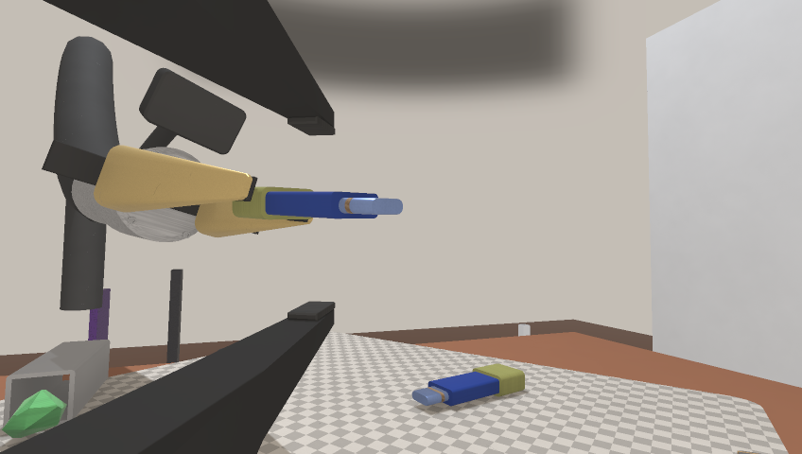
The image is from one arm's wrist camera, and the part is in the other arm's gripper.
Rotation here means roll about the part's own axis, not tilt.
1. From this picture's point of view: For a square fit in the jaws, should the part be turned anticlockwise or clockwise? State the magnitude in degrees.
Clockwise, 17°
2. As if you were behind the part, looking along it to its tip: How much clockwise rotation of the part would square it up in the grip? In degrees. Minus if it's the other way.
-17
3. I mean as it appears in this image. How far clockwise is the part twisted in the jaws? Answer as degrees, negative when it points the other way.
-17
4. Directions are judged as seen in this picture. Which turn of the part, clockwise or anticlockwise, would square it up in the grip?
Clockwise
